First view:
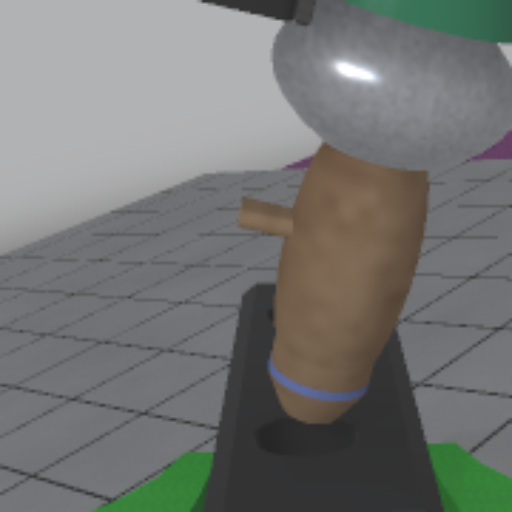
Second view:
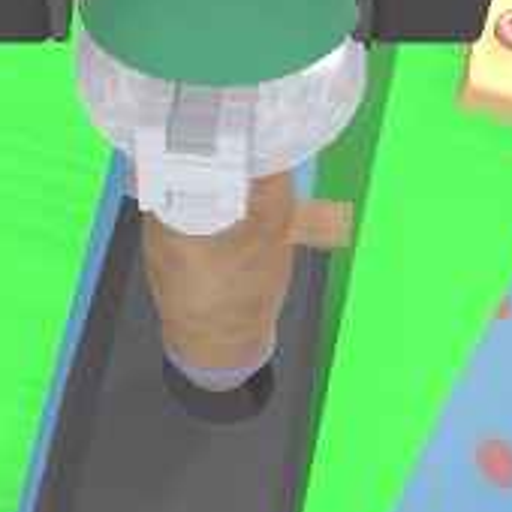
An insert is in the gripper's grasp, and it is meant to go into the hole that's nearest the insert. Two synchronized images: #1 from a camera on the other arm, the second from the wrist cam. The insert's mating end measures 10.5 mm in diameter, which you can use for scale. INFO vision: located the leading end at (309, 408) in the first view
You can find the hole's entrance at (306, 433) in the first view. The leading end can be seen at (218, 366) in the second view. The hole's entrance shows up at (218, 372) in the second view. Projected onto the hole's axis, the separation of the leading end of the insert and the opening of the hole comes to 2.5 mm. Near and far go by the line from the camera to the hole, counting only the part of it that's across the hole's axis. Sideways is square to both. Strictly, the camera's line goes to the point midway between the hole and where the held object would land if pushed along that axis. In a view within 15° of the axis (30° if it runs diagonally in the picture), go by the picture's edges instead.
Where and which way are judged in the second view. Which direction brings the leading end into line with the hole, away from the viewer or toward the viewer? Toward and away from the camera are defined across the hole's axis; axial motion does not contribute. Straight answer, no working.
away
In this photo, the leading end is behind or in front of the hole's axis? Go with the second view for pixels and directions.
in front
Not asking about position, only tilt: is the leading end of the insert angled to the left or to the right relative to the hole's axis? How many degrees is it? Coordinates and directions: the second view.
16° right
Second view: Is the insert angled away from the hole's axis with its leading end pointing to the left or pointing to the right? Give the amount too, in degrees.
16° right
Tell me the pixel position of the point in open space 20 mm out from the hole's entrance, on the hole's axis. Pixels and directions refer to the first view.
(299, 249)
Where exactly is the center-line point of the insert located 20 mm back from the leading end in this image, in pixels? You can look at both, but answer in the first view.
(355, 236)
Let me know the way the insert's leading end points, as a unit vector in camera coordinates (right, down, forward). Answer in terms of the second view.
[0.00, 0.71, 0.70]
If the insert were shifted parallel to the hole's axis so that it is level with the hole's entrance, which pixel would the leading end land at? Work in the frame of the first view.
(310, 429)
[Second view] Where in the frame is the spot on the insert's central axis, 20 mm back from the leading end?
(219, 211)
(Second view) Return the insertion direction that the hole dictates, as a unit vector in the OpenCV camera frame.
[-0.23, 0.57, 0.79]
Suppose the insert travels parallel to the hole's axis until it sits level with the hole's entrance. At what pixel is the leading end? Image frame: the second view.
(212, 379)
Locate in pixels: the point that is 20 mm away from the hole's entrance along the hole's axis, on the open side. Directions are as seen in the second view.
(272, 254)
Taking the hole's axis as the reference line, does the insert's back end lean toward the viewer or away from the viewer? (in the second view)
away
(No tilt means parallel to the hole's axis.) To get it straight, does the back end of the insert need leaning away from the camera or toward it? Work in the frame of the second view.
Toward the camera
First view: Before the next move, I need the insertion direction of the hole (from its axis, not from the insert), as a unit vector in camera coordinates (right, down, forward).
[0.00, 0.93, 0.36]
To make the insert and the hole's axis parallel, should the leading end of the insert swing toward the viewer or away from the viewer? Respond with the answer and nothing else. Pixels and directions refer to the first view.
toward
